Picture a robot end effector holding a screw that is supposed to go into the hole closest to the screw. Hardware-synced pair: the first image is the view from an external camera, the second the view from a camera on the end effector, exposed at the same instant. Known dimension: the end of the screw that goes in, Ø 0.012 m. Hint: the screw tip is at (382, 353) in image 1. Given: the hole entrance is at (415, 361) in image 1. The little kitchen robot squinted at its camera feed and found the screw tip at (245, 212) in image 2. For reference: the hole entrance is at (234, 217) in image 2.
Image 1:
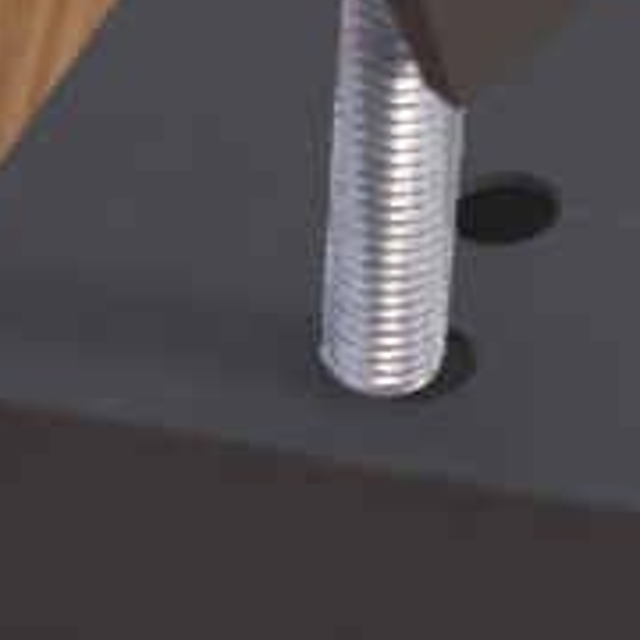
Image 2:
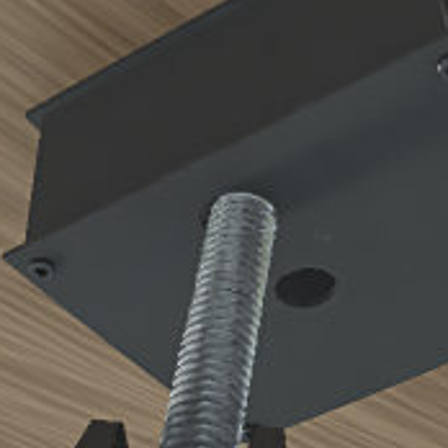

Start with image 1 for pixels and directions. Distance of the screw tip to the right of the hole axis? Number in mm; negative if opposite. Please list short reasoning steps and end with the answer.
Tip at (382, 353), hole at (415, 361)
Gap along the axis ≈ 1.2 mm
Pushed straight in, it lands at (383, 363)
Its miss has a component of 31.3 px left
Scale that way ≈ 10.25 px/mm
Offset = 31.3 / 10.25 = 3.1 mm
Final answer: -3.1

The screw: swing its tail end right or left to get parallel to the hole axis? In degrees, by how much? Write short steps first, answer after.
Tip at (382, 353)
30 mm back along its center line: (397, 138)
If it were straight, that would be at (354, 108)
The difference has a component of 39.0 px right
At about 10.74 px/mm, that's 39.0 / 10.74 = 3.6 mm
Its tail end leans asin(3.6 / 30) = 7° that way, so its tip points left
Final answer: left, 7°

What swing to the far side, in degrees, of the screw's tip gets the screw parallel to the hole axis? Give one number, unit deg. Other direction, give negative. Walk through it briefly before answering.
Tip at (382, 353)
30 mm back along its center line: (397, 138)
If it were straight, that would be at (354, 108)
The difference has a component of 29.5 px to the near side
At about 6.35 px/mm, that's 29.5 / 6.35 = 4.6 mm
Its tail end leans asin(4.6 / 30) = 9° that way, so its tip points to the far side
Final answer: -9
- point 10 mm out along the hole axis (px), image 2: (236, 259)
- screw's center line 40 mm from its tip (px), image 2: (207, 402)
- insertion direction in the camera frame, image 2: [-0.14, -0.60, 0.79]
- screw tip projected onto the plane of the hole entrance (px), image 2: (244, 207)
